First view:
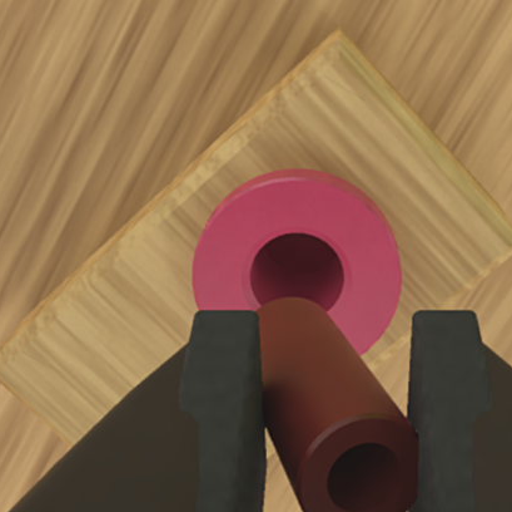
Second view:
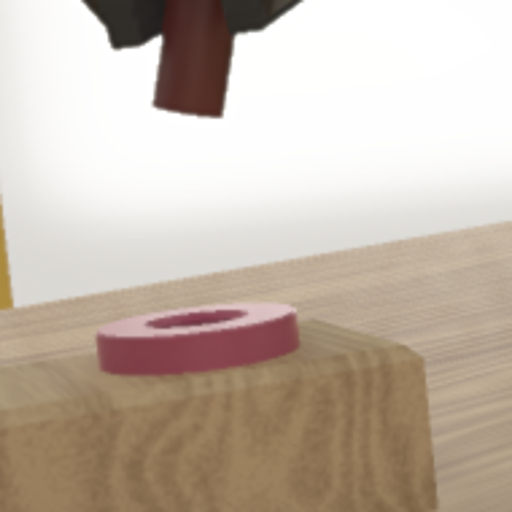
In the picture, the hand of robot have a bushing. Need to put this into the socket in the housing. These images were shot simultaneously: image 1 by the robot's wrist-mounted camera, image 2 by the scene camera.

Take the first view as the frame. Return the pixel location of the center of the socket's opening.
(296, 280)
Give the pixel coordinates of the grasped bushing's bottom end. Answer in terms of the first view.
(287, 346)
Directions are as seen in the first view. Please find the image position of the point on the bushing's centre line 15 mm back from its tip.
(325, 412)
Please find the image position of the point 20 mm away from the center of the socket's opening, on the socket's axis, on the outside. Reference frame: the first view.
(289, 339)
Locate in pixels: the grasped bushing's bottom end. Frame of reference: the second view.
(187, 112)
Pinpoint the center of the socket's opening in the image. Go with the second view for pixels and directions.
(196, 318)
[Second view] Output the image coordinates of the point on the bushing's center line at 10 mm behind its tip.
(197, 44)
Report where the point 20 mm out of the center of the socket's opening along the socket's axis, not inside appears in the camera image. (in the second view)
(181, 182)
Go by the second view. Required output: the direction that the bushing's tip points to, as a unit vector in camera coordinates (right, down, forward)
[-0.16, 0.97, 0.17]
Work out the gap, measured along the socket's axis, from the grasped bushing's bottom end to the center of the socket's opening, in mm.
30.1
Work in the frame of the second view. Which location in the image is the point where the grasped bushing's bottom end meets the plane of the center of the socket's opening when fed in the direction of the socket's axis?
(209, 314)
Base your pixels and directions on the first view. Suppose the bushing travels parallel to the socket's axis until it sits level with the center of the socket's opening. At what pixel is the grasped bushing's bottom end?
(298, 255)
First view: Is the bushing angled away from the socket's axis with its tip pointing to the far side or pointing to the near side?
Far side
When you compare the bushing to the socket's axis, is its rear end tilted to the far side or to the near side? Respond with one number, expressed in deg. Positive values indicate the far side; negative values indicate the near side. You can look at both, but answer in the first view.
-2
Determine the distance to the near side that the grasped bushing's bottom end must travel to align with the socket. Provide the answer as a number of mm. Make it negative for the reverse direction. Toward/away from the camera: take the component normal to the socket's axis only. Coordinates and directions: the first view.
-3.7
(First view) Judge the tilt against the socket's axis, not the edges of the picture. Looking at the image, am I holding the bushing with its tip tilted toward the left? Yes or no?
Yes
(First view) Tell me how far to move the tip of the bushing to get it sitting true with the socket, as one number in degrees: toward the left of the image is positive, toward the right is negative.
-16°
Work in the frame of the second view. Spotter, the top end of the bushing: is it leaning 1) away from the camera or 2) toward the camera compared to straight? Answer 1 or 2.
2
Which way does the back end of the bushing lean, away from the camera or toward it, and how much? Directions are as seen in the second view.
Toward the camera, 8 degrees.
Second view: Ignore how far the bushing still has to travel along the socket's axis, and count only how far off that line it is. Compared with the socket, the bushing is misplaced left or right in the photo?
Right
